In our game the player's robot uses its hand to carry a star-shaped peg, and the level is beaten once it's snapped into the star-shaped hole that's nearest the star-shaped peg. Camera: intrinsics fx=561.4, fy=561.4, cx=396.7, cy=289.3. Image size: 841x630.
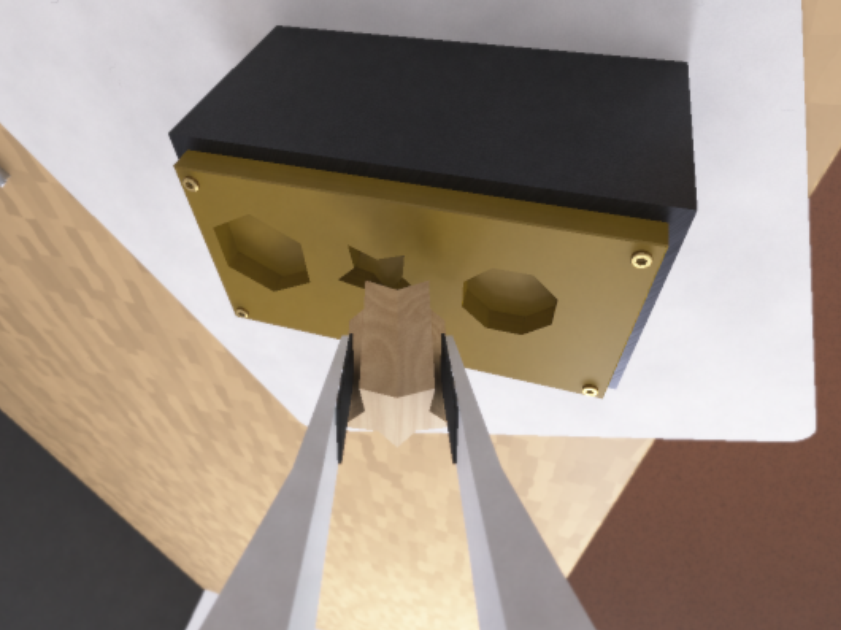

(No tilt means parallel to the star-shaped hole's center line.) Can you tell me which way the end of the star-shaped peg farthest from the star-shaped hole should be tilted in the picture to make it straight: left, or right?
Left

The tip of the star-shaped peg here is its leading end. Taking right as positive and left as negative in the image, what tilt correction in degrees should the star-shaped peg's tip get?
15°

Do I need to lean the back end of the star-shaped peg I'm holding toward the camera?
No.

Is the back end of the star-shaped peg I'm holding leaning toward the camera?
Yes.

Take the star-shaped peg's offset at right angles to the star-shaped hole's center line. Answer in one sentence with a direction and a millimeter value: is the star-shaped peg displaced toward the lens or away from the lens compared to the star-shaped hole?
It is displaced 5.0 mm toward the lens.

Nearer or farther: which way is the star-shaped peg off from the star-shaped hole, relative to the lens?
Nearer

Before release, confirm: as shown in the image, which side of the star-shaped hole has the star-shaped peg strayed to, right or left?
Right
